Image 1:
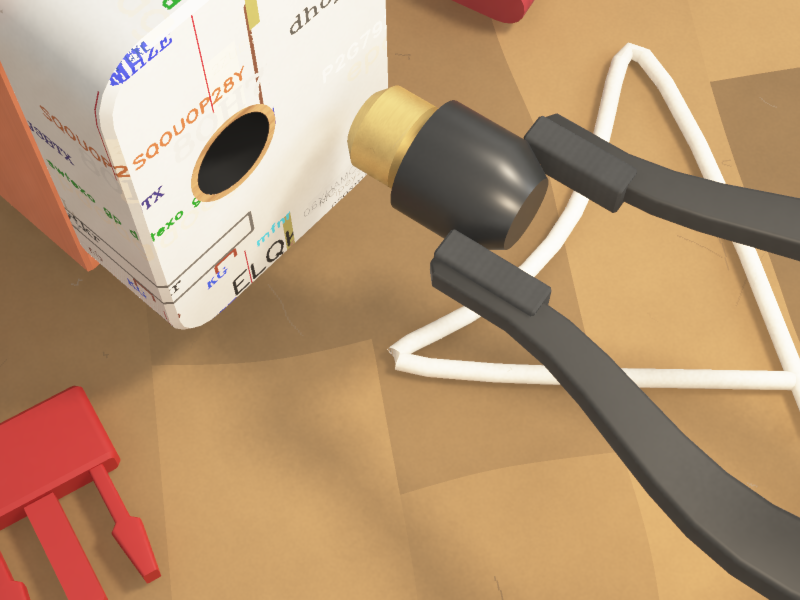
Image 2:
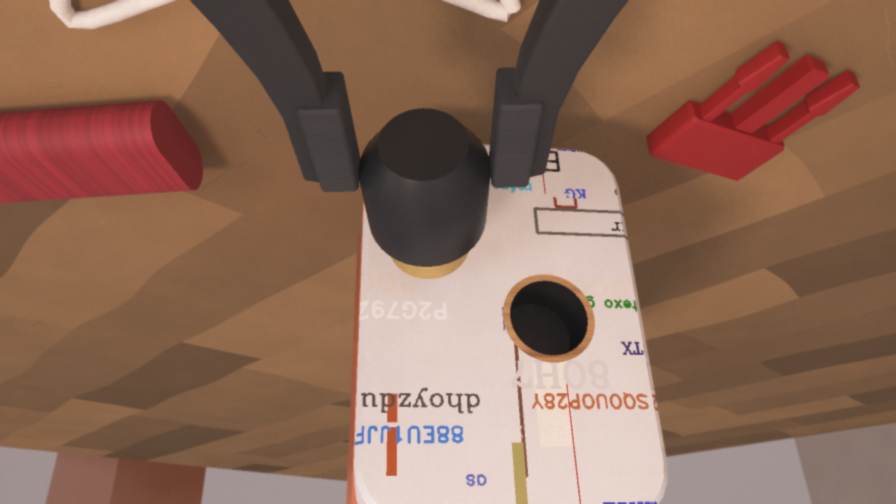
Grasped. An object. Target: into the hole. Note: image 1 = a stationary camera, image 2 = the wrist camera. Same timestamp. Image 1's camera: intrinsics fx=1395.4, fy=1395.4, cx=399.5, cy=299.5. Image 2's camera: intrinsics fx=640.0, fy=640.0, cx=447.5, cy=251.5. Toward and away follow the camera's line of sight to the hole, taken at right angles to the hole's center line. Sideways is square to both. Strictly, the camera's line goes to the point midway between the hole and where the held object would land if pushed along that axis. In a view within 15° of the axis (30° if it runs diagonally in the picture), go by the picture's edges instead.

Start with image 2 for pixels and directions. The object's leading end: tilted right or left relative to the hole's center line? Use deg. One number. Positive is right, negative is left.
7.2
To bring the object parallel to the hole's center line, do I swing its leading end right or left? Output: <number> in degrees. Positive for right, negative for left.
-7.2
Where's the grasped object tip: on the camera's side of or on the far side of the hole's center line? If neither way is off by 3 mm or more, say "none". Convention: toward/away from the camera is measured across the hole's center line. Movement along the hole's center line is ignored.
none
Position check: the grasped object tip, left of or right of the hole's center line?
Left
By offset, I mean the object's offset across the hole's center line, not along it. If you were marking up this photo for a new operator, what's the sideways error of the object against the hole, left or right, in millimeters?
Left, 30.4 mm
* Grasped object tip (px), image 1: [365, 119]
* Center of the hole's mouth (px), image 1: [233, 153]
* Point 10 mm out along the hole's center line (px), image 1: [273, 185]
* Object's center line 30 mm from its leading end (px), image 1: [496, 196]
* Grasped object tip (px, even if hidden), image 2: [429, 248]
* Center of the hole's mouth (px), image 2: [549, 317]
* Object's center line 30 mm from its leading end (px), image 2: [424, 167]
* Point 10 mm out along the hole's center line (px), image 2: [561, 299]
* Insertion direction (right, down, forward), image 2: [-0.13, 0.46, 0.88]
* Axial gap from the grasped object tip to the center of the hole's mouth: 6.4 mm
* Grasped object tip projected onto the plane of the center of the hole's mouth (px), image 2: [426, 261]
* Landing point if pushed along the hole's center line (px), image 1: [341, 101]
